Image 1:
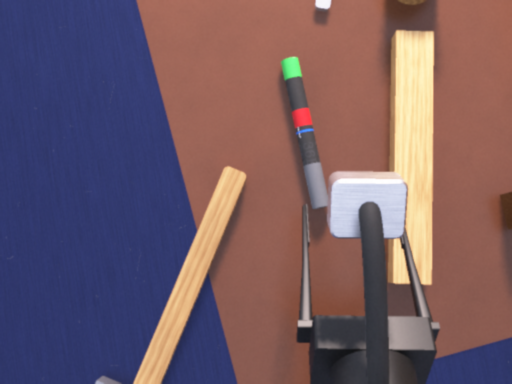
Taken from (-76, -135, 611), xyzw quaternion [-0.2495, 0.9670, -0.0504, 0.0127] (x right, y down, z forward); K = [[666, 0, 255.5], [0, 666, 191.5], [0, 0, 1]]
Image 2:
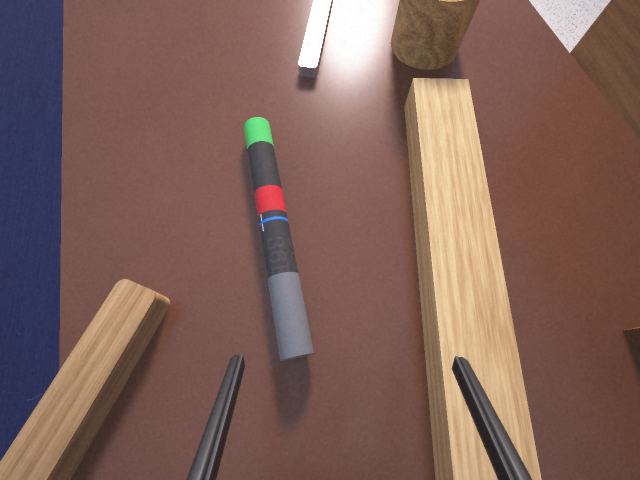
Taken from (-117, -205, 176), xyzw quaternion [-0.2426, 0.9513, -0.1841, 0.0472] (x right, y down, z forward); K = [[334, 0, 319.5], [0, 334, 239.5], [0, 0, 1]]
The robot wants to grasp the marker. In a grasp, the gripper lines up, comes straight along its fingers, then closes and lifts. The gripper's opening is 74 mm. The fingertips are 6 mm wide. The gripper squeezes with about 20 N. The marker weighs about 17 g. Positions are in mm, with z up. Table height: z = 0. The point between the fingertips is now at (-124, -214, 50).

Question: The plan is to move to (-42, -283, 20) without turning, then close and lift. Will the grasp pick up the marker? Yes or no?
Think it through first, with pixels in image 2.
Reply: Open fingertips: (199, 168) and (334, 169)
Their height above the table: 20 mm
Way in: clear.
Between the pads: nothing. They close 3 mm to the side of it.
Answer: No
